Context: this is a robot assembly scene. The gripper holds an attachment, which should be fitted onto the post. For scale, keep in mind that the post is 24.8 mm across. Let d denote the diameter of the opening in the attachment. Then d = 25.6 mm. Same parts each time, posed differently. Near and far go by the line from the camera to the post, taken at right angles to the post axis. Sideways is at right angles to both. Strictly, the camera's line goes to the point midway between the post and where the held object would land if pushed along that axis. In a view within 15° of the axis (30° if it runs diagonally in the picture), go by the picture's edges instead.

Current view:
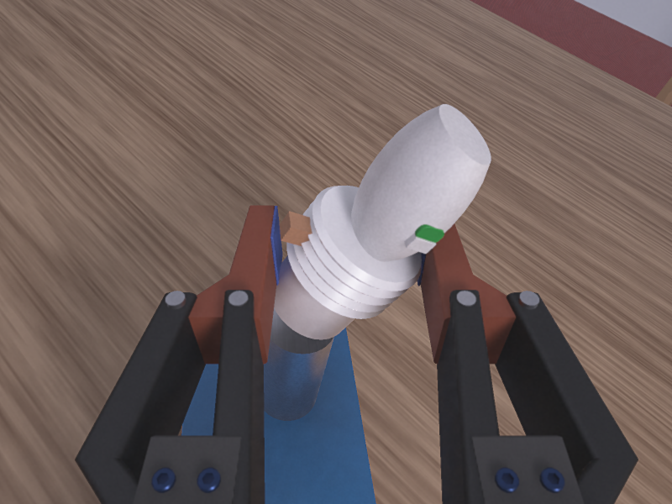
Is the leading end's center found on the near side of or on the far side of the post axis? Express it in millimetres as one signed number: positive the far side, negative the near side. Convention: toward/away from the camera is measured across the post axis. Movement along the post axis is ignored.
1.4

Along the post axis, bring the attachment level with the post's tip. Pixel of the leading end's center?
(304, 320)

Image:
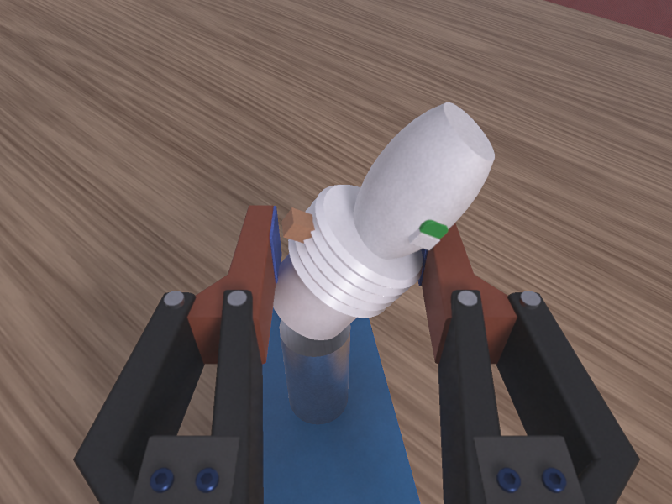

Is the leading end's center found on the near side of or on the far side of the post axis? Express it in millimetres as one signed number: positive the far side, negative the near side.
0.2

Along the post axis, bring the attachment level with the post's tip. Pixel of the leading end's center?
(309, 326)

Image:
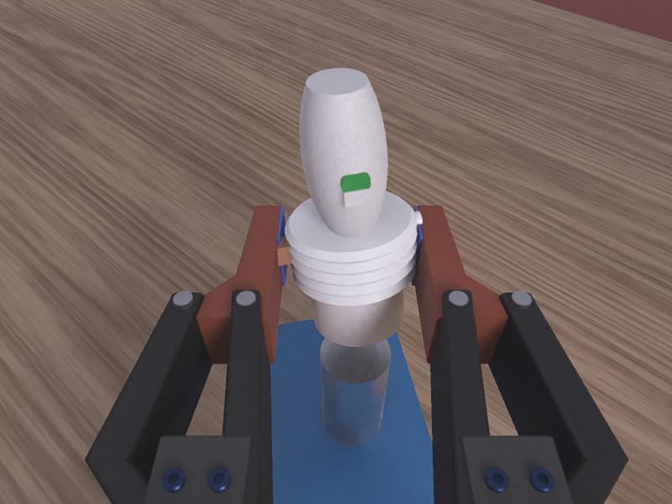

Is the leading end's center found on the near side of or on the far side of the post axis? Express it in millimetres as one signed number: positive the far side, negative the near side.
2.3

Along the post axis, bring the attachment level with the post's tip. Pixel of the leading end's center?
(357, 346)

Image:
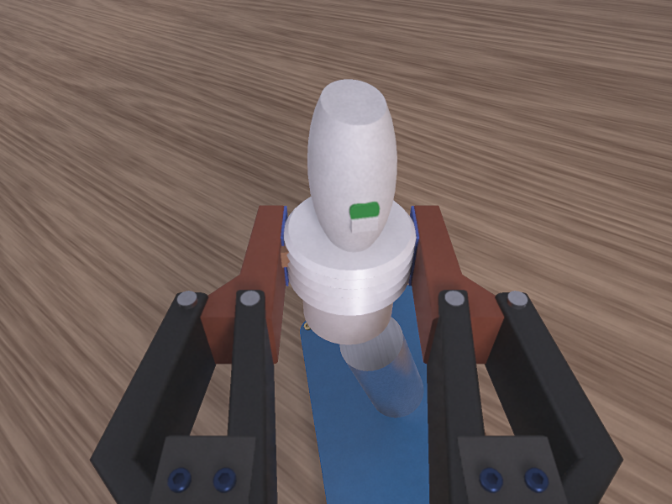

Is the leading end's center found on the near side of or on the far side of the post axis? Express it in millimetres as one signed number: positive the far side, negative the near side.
-2.0

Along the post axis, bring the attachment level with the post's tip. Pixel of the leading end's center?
(368, 347)

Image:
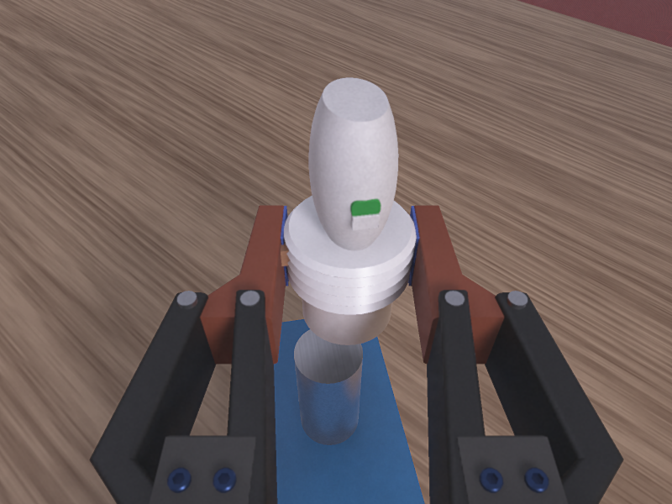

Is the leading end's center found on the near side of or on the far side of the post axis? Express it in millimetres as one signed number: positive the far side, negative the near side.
3.7

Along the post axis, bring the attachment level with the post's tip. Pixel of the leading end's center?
(345, 344)

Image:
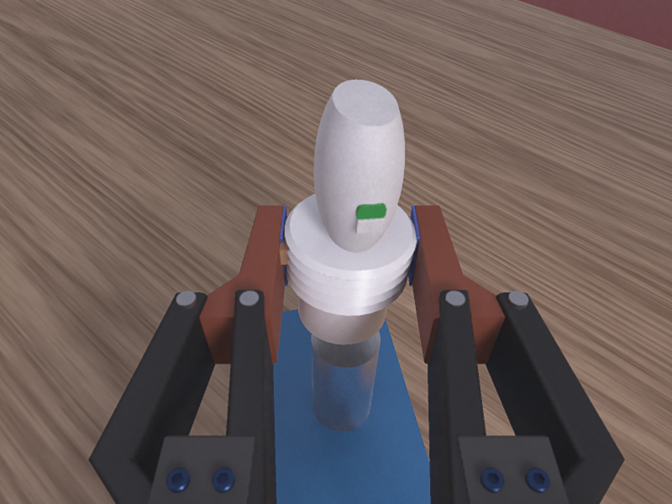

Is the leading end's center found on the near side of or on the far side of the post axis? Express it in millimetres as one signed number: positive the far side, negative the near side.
0.5

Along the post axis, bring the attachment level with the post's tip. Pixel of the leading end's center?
(340, 335)

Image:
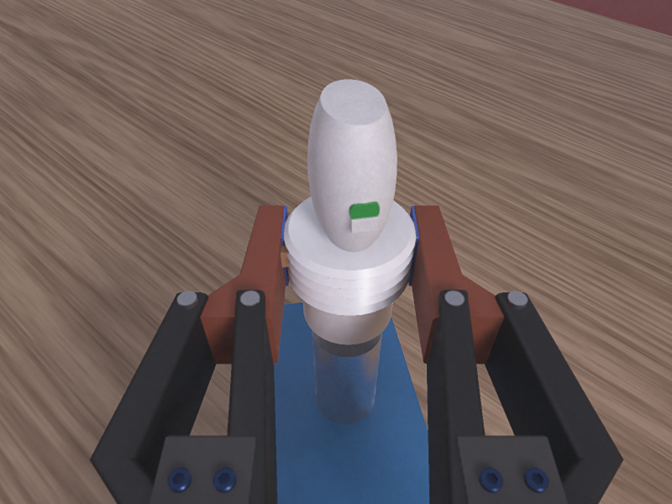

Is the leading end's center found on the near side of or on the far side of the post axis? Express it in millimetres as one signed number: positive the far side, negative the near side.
0.0

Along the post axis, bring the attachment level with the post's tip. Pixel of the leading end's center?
(347, 326)

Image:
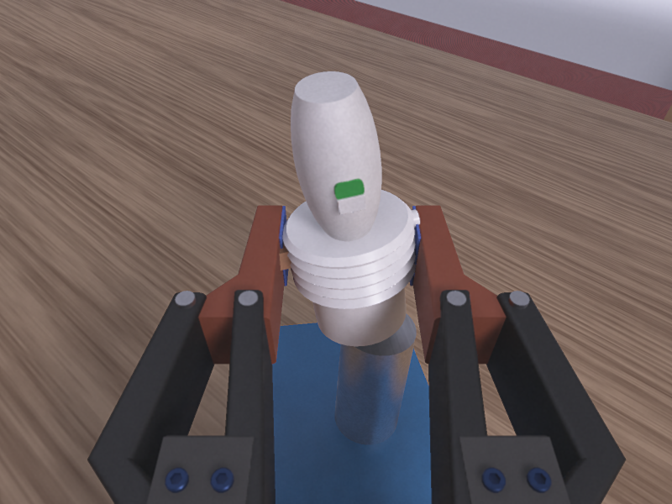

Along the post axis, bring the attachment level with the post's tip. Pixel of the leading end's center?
(359, 324)
